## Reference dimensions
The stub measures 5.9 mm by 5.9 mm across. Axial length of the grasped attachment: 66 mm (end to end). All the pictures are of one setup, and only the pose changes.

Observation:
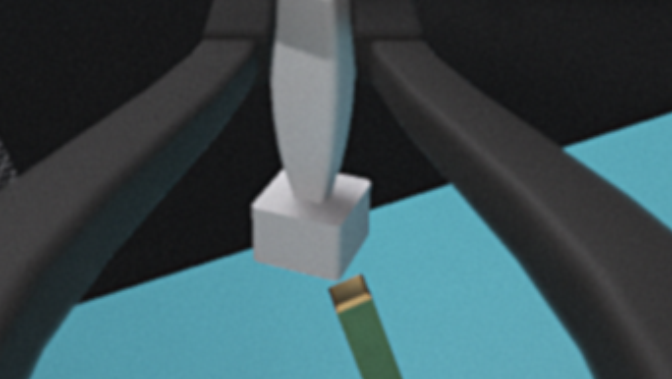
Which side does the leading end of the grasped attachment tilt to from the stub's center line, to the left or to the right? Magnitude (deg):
left, 19 degrees
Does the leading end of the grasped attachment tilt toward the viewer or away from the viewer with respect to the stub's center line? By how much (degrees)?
toward, 1 degree

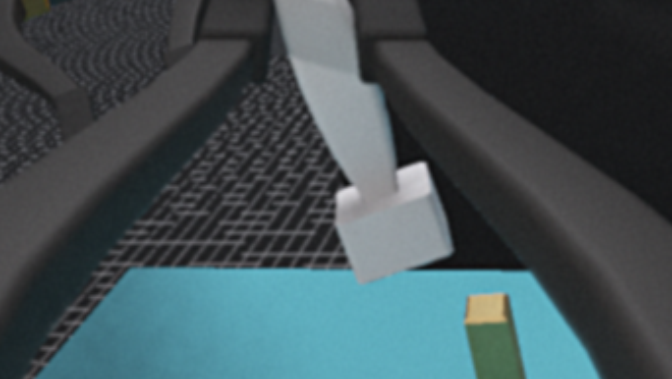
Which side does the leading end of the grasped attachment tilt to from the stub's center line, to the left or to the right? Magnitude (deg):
right, 8 degrees
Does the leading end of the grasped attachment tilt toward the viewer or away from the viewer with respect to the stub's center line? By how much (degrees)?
toward, 9 degrees

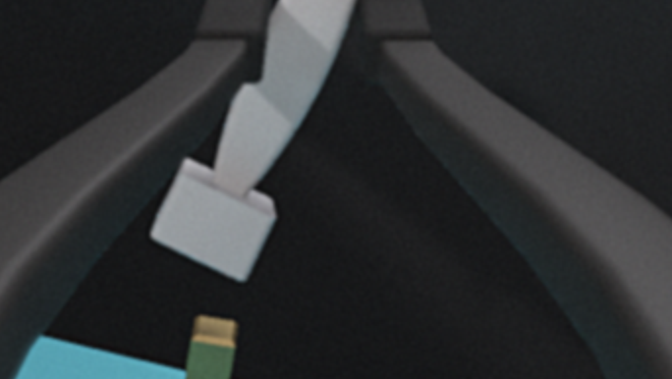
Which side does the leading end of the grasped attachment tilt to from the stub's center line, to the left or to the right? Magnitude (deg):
left, 16 degrees
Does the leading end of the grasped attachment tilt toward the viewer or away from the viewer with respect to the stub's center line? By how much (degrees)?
toward, 13 degrees

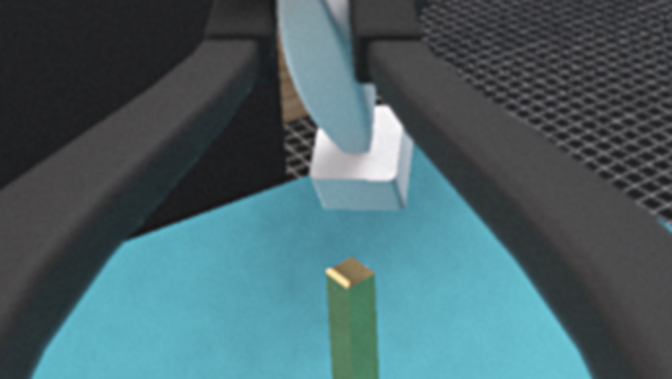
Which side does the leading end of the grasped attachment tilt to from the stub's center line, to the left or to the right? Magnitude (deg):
right, 10 degrees
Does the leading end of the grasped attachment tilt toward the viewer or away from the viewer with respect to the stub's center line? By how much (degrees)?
away, 23 degrees

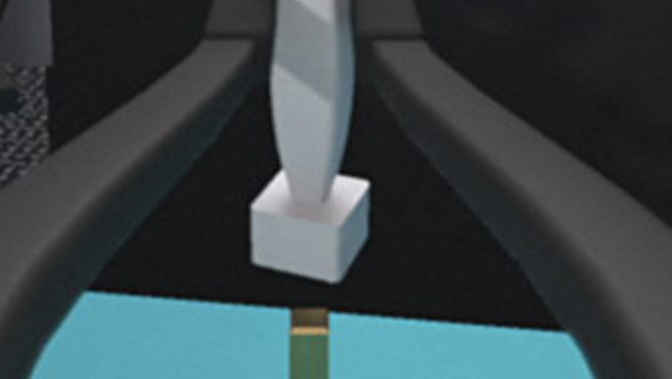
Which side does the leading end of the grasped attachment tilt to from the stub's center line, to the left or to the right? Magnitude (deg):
0 degrees
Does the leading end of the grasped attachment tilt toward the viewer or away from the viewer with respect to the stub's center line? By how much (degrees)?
away, 2 degrees

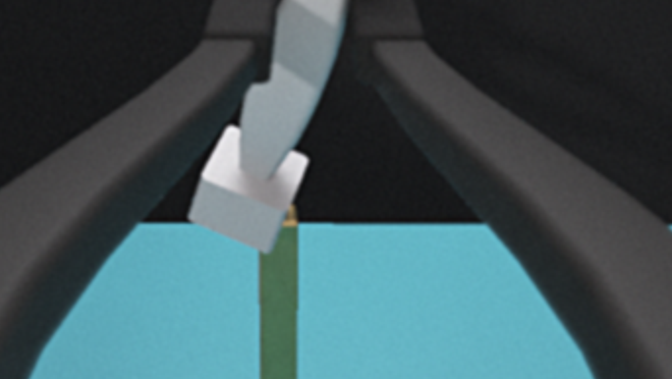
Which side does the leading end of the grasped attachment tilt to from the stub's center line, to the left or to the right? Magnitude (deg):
left, 16 degrees
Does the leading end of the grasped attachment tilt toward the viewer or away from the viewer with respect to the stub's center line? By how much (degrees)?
away, 12 degrees

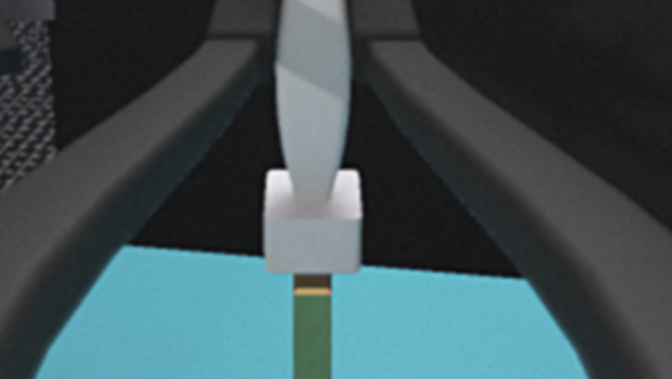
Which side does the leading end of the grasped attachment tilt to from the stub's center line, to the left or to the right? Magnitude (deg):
0 degrees
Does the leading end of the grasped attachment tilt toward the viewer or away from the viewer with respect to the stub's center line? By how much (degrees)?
0 degrees

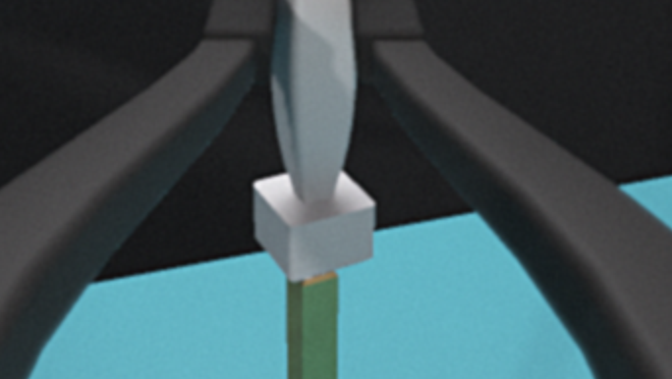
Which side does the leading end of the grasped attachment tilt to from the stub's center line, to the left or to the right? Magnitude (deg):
0 degrees
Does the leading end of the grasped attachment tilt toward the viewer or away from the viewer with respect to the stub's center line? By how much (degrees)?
0 degrees
